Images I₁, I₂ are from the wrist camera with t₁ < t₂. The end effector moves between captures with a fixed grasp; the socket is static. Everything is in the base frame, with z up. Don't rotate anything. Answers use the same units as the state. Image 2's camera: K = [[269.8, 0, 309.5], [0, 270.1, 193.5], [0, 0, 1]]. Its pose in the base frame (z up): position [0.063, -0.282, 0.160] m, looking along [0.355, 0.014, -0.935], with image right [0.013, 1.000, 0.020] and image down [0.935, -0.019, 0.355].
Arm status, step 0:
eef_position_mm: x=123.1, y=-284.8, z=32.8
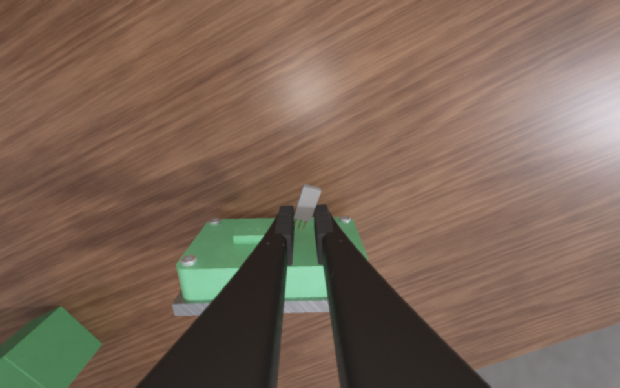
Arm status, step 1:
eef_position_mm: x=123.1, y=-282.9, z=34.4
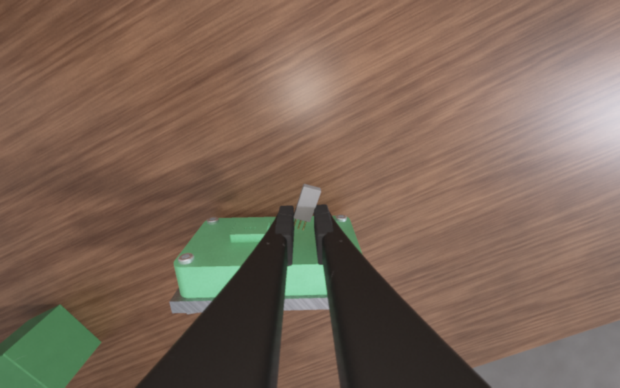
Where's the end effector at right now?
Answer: x=123.1, y=-282.9, z=34.4

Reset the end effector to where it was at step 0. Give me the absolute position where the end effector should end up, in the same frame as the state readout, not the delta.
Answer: x=123.1, y=-284.8, z=32.8

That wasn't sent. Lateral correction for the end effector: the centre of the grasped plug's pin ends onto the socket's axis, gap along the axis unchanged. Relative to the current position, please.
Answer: x=0.0, y=-26.2, z=-6.7
